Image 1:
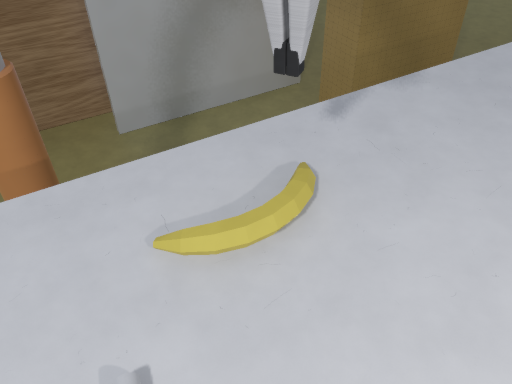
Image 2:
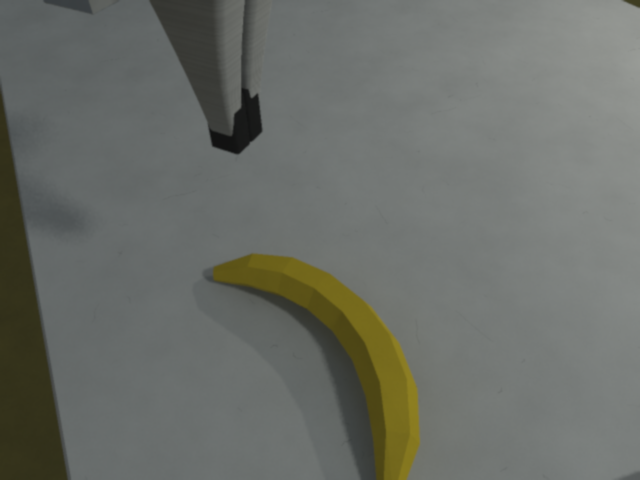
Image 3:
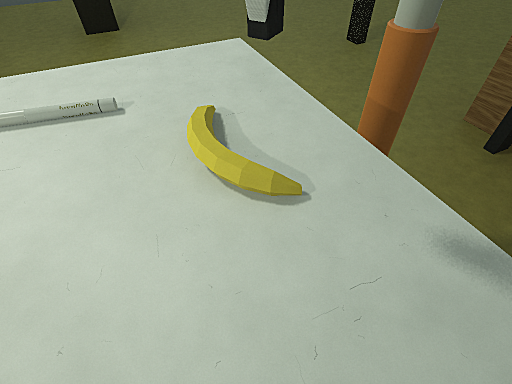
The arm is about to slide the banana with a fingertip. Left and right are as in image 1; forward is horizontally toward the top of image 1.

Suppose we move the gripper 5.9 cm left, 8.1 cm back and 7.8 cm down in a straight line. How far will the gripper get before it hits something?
All the way
